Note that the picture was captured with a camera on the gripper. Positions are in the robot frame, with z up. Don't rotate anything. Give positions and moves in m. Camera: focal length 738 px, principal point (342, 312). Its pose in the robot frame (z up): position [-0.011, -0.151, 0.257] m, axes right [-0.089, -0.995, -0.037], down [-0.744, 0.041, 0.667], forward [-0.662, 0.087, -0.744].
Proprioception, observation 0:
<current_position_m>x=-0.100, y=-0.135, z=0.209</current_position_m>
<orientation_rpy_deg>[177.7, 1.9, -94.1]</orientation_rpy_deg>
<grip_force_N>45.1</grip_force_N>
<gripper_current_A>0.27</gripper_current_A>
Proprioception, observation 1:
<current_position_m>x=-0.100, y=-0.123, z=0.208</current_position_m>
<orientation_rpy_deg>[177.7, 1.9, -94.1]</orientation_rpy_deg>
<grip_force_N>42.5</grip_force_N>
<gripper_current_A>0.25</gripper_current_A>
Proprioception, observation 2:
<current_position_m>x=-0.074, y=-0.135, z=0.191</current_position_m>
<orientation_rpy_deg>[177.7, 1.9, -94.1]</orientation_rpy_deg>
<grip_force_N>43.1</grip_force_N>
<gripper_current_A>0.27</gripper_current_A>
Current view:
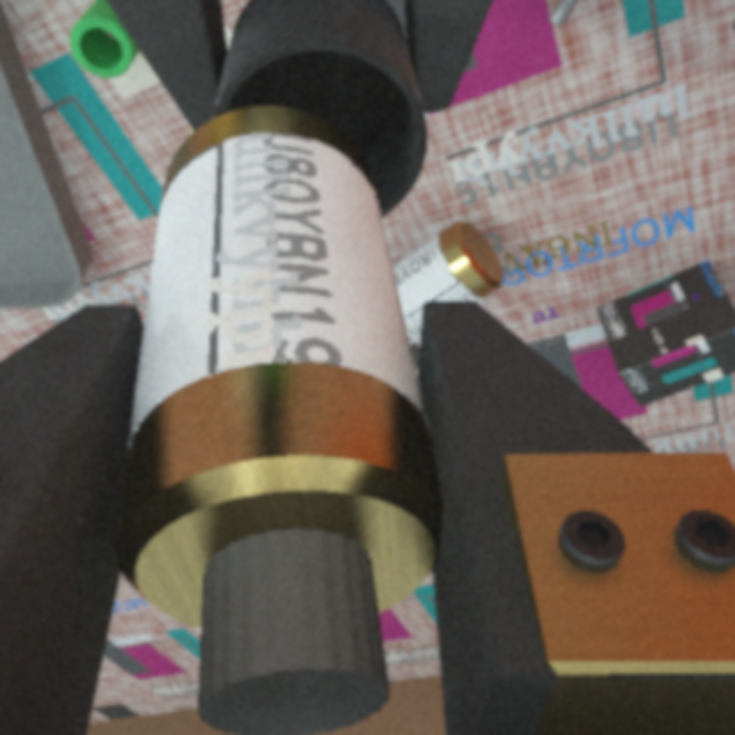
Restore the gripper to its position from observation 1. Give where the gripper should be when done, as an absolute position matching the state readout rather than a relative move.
x=-0.100, y=-0.123, z=0.208

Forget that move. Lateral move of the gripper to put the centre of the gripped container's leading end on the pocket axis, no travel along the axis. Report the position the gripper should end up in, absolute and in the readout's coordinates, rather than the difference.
x=-0.073, y=-0.143, z=0.190
